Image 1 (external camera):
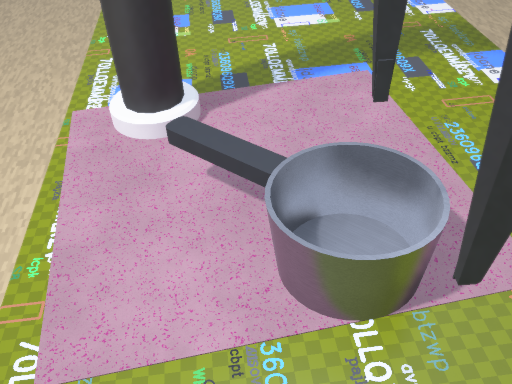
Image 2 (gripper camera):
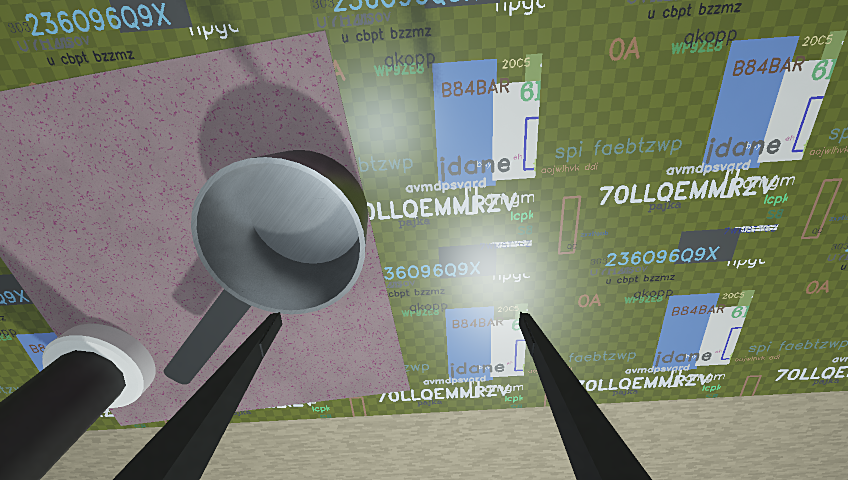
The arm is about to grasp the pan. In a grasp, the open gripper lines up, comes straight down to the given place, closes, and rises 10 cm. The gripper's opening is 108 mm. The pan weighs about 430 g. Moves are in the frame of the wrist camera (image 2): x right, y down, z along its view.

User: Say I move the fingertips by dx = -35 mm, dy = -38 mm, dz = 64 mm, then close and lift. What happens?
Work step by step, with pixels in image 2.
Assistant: Open fingertips: [266, 235] and [437, 235]
Their height above the table: 70 mm
Way in: clear.
Between the pads: nothing. They close 7 mm short of it.
Answer: The fingers miss it, and close on air.
